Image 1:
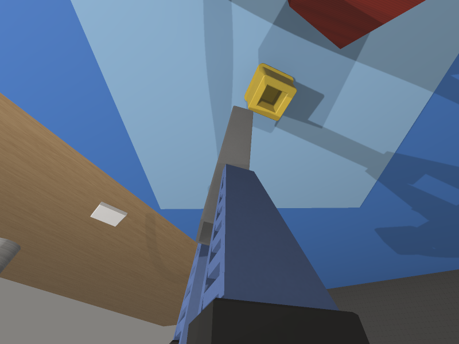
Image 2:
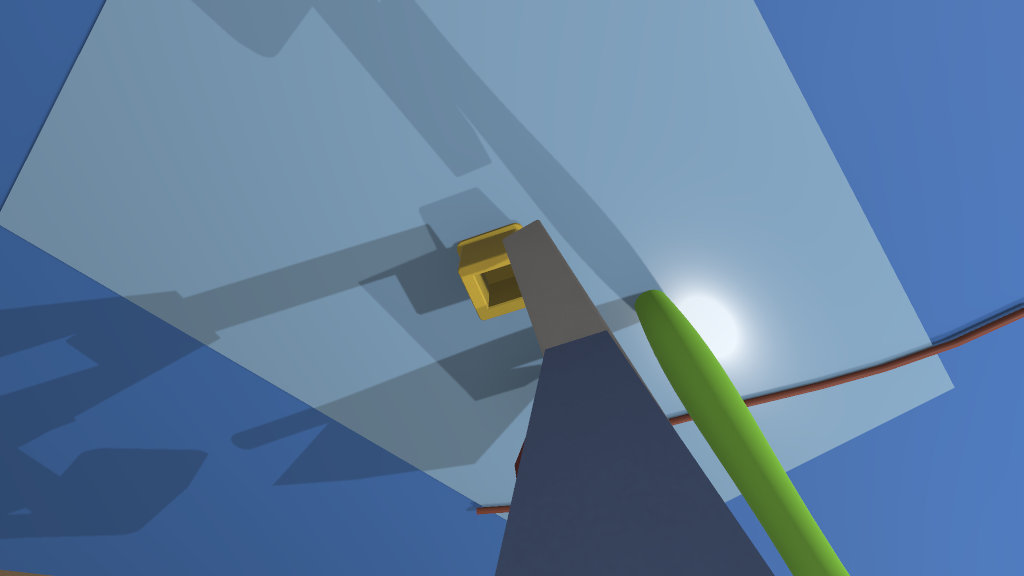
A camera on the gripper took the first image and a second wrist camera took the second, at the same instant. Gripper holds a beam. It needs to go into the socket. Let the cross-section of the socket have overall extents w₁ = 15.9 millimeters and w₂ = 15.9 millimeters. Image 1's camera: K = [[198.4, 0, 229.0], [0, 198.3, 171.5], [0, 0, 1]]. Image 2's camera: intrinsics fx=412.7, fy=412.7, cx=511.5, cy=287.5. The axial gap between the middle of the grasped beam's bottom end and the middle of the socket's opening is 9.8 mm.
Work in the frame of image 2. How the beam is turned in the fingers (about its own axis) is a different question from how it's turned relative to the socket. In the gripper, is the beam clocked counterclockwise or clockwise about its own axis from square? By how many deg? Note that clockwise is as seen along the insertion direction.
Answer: 7° counterclockwise
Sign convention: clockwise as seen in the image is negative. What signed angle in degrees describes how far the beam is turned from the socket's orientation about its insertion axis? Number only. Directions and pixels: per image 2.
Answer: 9
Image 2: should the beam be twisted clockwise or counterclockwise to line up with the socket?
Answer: clockwise
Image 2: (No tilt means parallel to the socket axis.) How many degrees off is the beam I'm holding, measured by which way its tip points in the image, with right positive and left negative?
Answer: -6°
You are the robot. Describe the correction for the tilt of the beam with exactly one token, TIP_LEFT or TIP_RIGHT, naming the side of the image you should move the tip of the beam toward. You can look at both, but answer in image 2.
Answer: TIP_RIGHT
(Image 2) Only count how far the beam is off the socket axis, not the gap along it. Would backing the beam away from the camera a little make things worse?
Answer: No
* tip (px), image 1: (240, 117)
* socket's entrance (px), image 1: (271, 99)
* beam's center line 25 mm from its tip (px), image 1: (237, 134)
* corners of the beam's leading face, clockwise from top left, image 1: (233, 105), (253, 111), (247, 129), (228, 124)
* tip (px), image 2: (529, 246)
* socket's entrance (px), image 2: (500, 286)
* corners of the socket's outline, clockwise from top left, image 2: (474, 276), (512, 264), (524, 296), (488, 307)
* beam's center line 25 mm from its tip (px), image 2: (544, 276)
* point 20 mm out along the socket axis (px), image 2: (500, 313)
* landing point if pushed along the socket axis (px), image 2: (527, 235)
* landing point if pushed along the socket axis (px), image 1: (240, 111)
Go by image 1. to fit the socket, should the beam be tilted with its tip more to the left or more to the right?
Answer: left
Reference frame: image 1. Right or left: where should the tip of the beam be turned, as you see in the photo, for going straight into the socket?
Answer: left
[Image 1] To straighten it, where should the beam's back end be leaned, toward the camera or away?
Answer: It should be leaned away from the camera.
